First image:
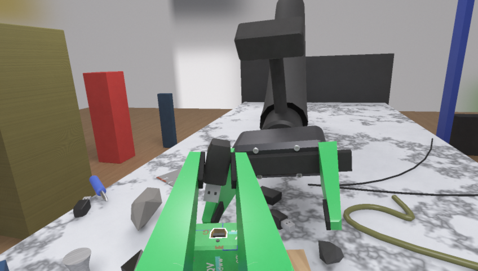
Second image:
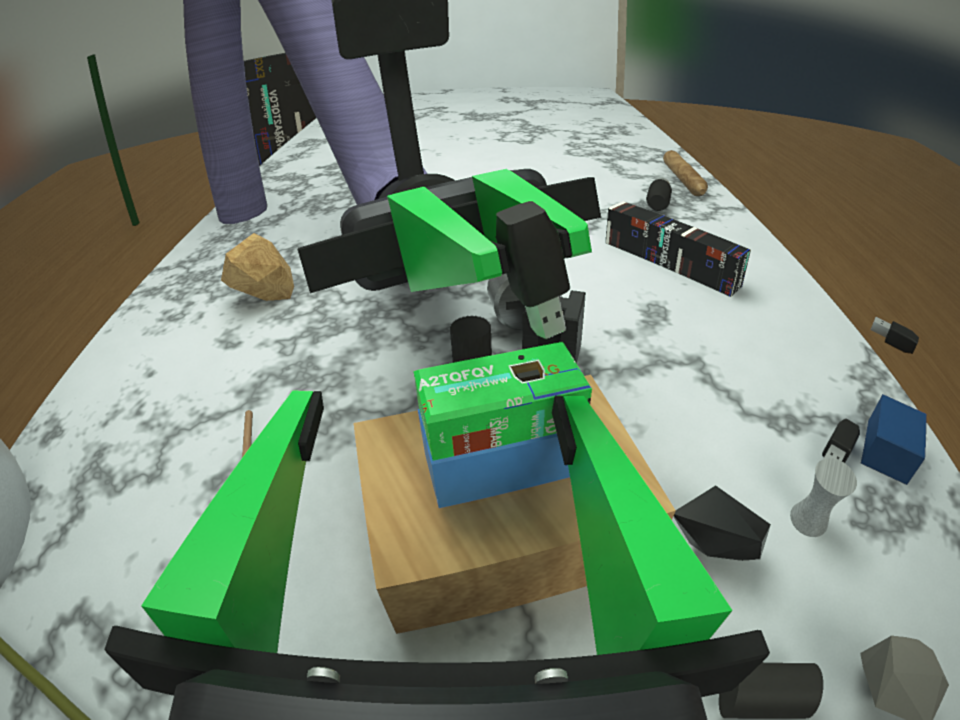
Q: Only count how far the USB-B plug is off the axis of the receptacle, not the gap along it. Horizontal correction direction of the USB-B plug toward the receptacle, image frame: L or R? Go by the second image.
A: L

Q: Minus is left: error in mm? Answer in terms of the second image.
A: 5.5 mm

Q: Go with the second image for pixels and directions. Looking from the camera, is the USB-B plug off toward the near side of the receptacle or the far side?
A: Near side

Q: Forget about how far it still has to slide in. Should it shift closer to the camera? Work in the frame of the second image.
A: No

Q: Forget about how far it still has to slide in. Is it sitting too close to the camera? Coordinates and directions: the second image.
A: Yes

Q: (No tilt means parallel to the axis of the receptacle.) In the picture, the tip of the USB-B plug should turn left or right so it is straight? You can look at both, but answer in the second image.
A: left

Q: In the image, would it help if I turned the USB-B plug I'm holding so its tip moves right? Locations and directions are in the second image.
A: No

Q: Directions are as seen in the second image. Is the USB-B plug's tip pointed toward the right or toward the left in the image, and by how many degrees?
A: Toward the right, 13°
